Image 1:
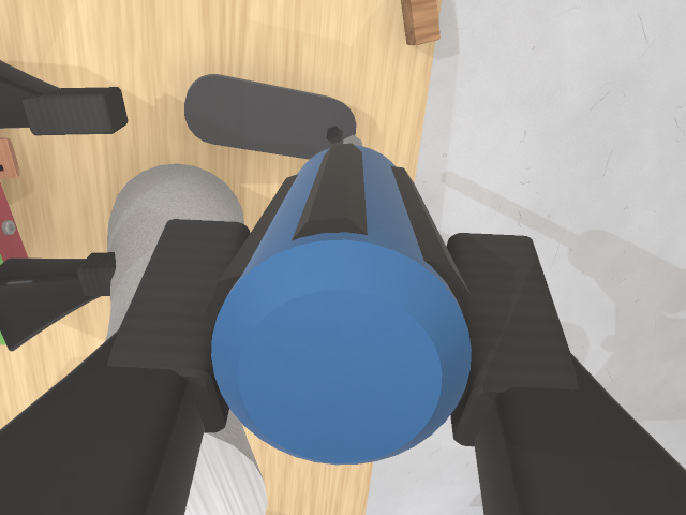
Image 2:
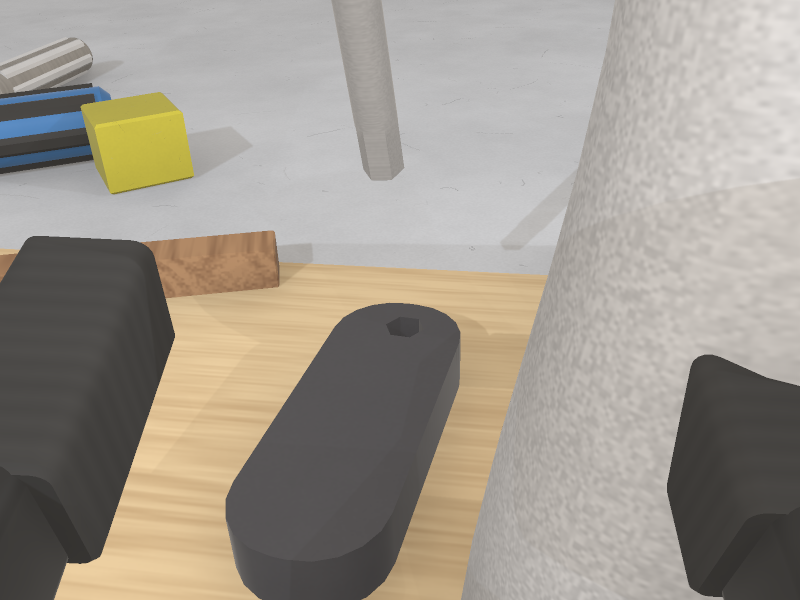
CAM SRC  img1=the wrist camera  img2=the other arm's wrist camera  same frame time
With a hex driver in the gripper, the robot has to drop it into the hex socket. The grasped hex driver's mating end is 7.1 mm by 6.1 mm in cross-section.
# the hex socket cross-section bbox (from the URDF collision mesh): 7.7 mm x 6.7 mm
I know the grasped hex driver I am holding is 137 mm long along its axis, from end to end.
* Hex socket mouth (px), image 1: (334,134)
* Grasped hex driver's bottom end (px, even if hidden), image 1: (352,145)
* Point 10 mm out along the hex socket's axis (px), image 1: (340,139)
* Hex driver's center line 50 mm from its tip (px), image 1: (350,174)
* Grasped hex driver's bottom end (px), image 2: (384,170)
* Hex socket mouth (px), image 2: (404,326)
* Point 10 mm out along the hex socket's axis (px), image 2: (403,282)
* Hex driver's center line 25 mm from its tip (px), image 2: (362,34)
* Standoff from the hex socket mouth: 33 mm
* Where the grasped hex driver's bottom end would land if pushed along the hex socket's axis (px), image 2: (391,331)
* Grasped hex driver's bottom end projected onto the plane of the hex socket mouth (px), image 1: (330,128)
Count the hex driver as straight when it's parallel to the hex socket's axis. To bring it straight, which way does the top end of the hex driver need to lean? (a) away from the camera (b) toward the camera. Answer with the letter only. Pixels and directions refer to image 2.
a
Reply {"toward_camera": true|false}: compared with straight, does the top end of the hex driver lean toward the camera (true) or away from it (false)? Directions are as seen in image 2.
{"toward_camera": true}
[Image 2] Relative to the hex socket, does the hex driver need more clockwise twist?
Yes.
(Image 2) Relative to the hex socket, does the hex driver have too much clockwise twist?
No.
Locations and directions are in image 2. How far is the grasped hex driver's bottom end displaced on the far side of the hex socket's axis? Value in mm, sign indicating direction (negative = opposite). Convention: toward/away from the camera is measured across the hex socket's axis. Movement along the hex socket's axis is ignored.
-2
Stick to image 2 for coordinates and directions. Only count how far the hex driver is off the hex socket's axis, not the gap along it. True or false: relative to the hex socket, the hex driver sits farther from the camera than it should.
False
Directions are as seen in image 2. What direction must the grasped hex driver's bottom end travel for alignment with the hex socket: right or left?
Right
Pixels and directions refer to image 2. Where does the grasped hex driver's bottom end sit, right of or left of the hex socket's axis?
Left
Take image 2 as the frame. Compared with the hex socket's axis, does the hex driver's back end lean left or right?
Left
